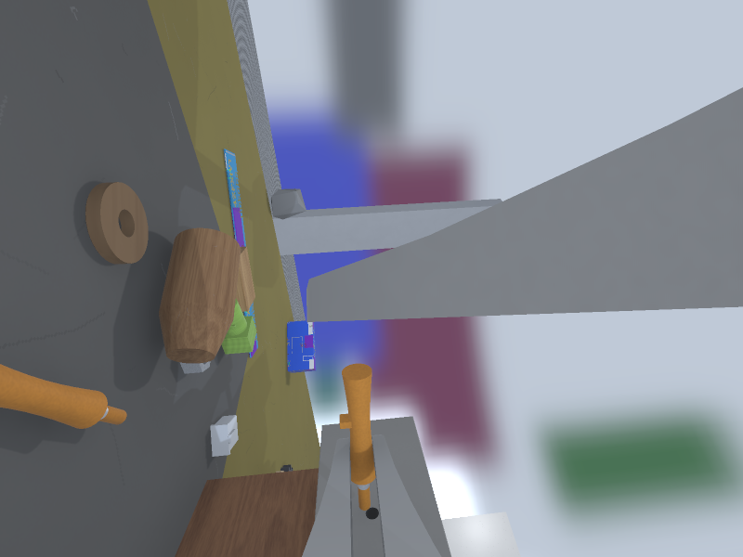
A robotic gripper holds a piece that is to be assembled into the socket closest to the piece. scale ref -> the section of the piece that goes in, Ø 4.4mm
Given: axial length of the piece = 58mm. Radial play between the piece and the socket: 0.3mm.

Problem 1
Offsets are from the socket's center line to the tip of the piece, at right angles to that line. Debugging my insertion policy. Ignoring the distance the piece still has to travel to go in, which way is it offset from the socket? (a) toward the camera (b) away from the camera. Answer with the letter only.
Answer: b
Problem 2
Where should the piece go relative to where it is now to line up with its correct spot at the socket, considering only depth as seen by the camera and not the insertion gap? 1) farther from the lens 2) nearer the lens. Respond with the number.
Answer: 2
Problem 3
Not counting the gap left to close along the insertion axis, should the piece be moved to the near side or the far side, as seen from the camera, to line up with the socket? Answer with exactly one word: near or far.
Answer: near
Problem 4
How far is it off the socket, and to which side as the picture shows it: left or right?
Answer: 2.6 mm to the left
